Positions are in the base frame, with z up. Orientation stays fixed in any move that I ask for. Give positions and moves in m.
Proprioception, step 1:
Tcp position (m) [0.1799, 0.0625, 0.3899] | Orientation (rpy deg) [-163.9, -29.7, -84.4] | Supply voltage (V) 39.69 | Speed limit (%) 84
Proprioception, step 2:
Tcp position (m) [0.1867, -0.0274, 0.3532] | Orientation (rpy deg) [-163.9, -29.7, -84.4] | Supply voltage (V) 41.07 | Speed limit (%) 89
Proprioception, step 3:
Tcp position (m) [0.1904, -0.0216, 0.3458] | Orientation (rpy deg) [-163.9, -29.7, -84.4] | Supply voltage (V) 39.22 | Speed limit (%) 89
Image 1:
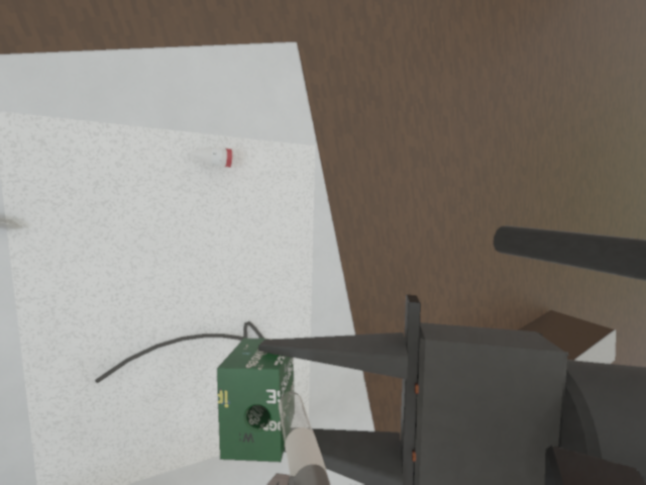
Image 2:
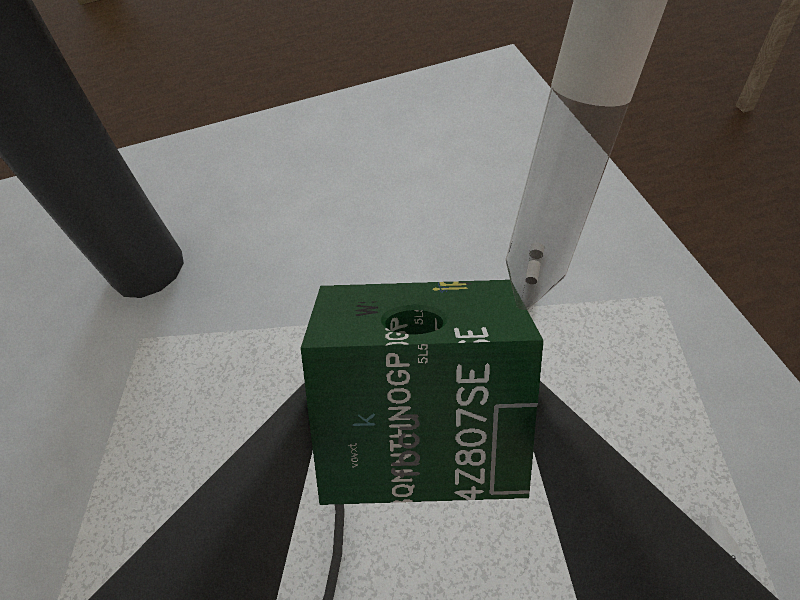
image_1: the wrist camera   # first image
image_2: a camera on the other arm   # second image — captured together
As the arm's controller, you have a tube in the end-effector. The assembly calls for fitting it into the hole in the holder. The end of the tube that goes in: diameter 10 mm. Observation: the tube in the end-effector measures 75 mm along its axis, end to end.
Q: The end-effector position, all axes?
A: [0.1904, -0.0216, 0.3458]
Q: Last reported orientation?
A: [-163.9, -29.7, -84.4]
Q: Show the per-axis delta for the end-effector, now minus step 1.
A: [0.0105, -0.0841, -0.0441]
